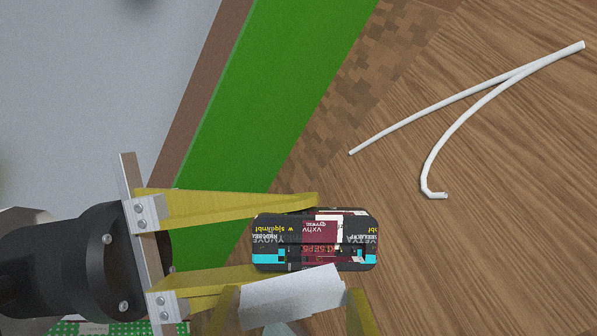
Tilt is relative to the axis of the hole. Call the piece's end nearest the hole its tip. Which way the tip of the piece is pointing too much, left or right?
It points too much to the left.
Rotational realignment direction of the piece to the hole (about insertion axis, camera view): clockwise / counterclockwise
clockwise
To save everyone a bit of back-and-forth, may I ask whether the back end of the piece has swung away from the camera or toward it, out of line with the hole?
Away
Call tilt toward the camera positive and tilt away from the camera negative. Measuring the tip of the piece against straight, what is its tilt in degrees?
+5°
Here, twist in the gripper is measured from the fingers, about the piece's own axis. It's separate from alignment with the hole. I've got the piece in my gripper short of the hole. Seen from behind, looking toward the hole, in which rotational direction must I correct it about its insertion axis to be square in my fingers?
Clockwise
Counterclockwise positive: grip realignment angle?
-13°
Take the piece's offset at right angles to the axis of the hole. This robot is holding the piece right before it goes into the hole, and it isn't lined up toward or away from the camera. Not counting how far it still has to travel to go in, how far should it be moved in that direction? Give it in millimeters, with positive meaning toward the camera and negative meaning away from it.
+5.6 mm
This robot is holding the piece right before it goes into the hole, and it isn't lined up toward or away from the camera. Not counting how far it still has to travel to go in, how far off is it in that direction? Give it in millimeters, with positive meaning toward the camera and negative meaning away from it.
-5.6 mm
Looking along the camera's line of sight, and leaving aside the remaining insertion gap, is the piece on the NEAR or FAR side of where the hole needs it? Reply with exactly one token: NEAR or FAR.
FAR
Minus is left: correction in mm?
15.8 mm
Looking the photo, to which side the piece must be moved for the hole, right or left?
Right
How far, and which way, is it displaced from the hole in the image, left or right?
15.8 mm left
